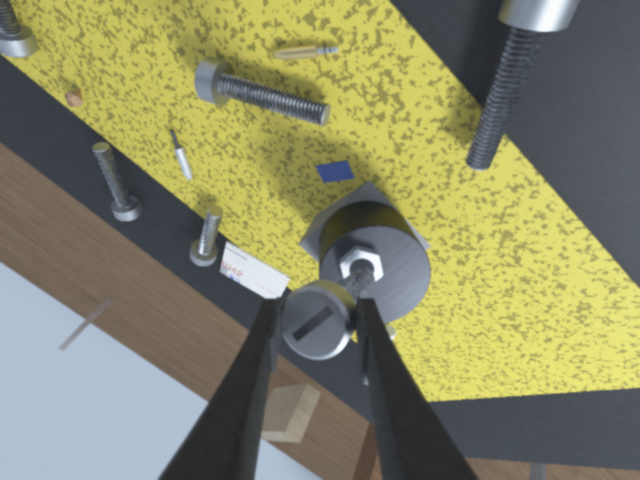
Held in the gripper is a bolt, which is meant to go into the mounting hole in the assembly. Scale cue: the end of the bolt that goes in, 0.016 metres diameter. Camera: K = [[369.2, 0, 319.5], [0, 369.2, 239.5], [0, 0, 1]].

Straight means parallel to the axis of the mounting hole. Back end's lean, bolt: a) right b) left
b

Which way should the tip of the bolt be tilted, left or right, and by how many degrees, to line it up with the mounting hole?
Left, 15 degrees

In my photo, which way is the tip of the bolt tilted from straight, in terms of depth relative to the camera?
Away from the camera

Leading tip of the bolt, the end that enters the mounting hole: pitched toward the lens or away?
Away
